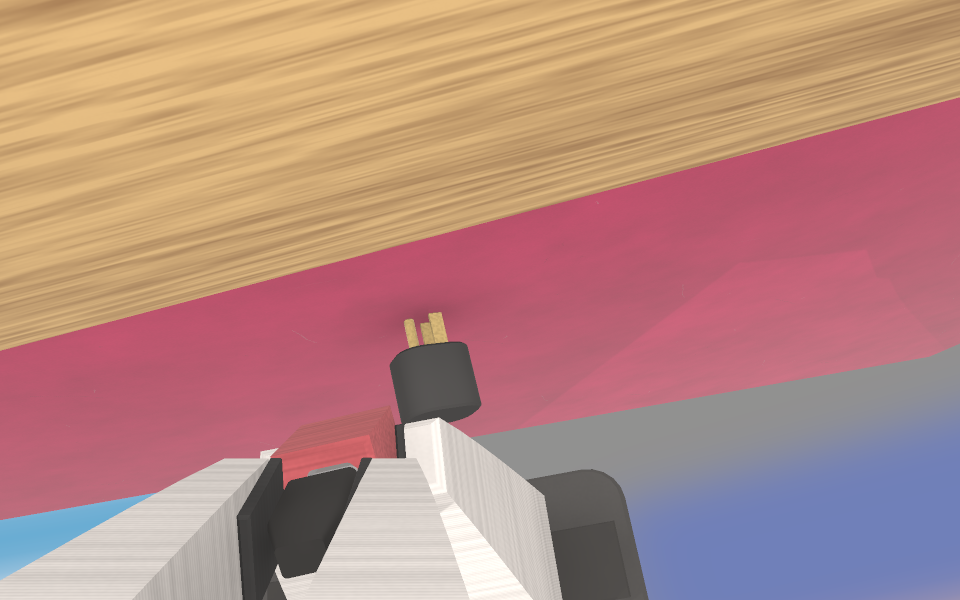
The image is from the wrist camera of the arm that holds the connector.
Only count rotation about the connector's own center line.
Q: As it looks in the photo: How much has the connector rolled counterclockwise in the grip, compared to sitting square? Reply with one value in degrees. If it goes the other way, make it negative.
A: +13.6
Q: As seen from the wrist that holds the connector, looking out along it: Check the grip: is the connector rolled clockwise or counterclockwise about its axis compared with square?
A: counterclockwise
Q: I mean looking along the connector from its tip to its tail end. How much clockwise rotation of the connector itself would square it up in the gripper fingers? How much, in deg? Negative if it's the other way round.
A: -13.6
